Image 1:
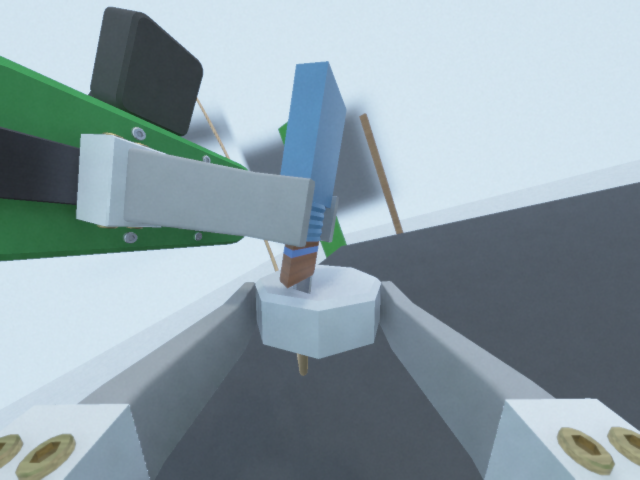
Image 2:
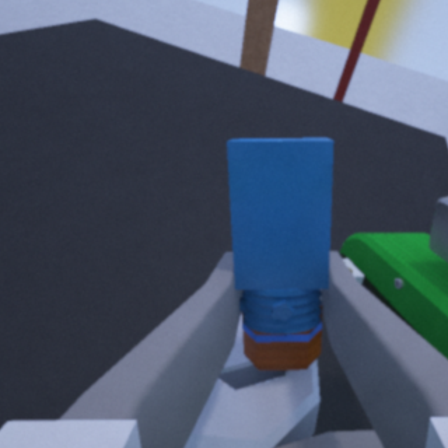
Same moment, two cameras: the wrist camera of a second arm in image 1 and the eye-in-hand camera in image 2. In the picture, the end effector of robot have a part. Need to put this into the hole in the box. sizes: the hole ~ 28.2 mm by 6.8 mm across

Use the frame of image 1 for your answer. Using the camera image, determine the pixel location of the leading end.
[295, 279]

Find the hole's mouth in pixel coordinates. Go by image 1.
[301, 280]

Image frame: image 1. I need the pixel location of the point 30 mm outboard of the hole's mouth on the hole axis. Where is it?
[301, 212]

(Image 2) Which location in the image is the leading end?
[282, 363]

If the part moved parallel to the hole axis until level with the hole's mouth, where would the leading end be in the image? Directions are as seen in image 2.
[281, 369]

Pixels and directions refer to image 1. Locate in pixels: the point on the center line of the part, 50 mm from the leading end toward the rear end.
[315, 153]

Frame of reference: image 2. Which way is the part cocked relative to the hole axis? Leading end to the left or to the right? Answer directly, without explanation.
right

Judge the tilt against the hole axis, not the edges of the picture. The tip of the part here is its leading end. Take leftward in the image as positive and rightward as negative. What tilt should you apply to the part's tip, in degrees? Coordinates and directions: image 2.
4°

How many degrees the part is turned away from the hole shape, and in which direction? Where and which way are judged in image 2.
20° clockwise

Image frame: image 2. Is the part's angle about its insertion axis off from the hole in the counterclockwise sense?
No.

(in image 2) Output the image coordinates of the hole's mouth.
[258, 371]

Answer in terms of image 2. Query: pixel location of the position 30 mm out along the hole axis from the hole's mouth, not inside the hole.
[261, 300]

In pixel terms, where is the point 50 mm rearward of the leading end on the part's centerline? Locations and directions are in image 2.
[281, 220]

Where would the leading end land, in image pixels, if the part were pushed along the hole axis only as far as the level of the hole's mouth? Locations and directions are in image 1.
[295, 286]

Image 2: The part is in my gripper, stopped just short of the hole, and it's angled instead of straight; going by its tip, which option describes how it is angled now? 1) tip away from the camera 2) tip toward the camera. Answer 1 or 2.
2

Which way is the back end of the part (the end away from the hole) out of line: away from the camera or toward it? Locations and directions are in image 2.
Away from the camera

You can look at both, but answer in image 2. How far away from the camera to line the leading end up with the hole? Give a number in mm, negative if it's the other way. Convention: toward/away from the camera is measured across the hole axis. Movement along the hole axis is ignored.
-1.1

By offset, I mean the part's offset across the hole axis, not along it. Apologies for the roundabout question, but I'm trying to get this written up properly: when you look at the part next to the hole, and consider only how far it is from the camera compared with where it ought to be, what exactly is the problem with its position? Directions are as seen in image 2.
It's too far from the camera

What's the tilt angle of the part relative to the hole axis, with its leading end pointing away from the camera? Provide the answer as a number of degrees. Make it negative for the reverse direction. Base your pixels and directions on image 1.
0
